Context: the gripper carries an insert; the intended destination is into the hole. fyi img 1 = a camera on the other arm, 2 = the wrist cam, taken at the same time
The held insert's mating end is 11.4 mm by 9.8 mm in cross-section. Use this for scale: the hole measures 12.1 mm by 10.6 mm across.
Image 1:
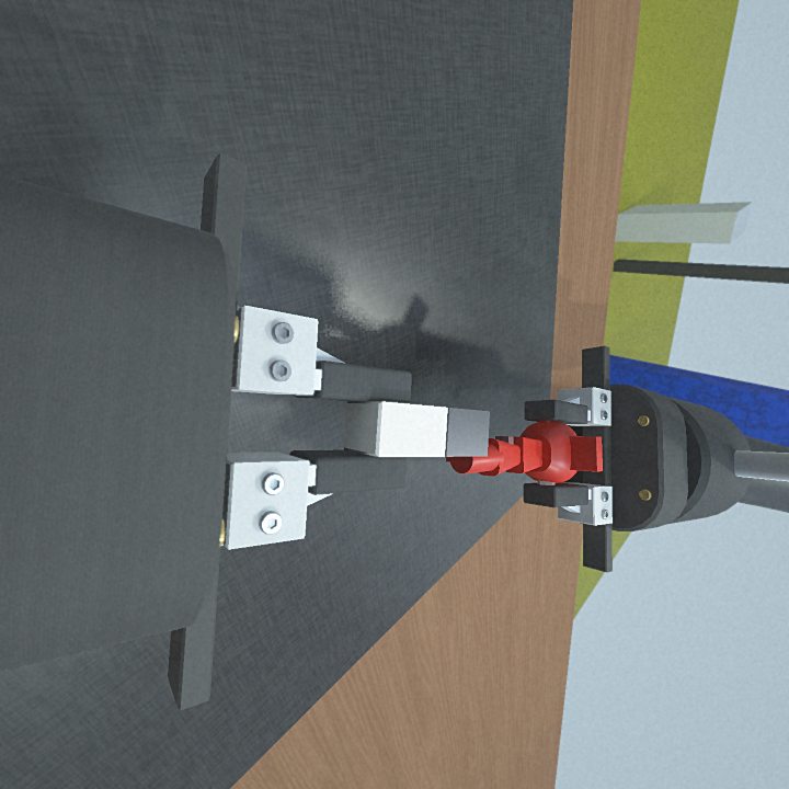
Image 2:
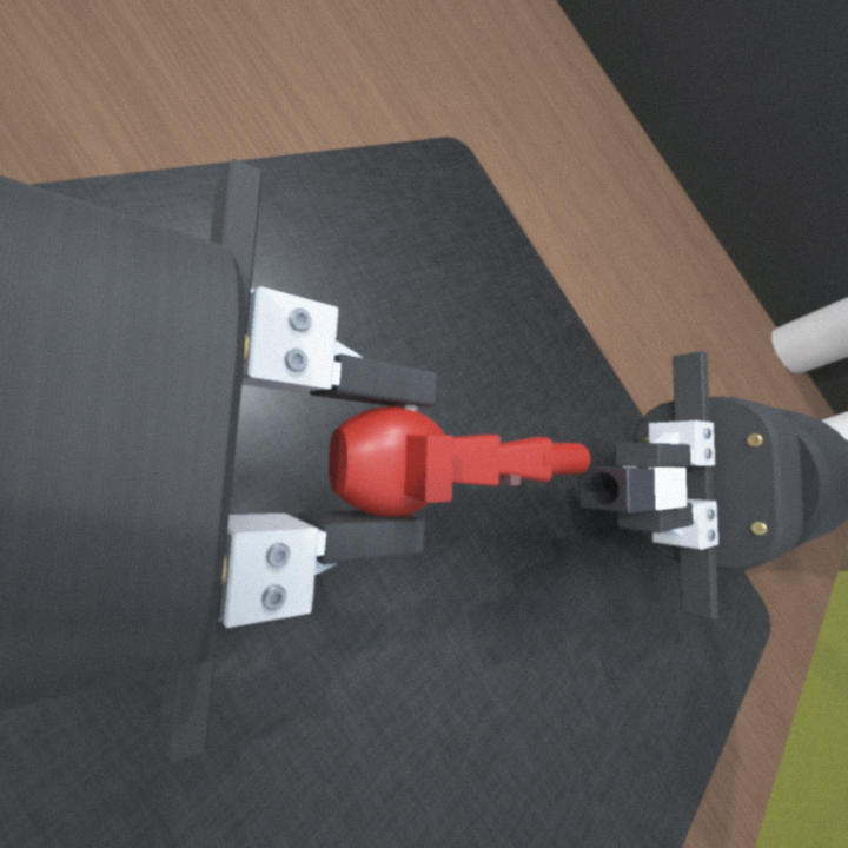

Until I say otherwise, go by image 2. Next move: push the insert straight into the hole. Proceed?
Not yet. Tilt the insert's rear end 9° towards the camera, pivoting on its tip. Turn it 4° counterclockwise, as seen from its rear end. Move the insert 9.6 mm down in the image and 5.8 mm towards the camera. Then slide it straight in.
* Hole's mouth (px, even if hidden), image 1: (469, 431)
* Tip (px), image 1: (461, 459)
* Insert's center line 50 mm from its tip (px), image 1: (531, 453)
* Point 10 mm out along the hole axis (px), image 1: (490, 432)
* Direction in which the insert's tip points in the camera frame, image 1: [-0.70, -0.06, -0.71]
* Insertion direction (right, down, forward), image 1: [-0.80, -0.08, -0.60]
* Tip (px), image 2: (578, 458)
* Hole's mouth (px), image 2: (602, 488)
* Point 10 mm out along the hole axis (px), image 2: (584, 489)
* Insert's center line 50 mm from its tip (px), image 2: (446, 460)
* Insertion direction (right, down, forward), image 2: [0.79, 0.06, 0.61]
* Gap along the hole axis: 3.7 mm
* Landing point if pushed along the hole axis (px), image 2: (584, 458)
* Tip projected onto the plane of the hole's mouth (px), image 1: (453, 459)
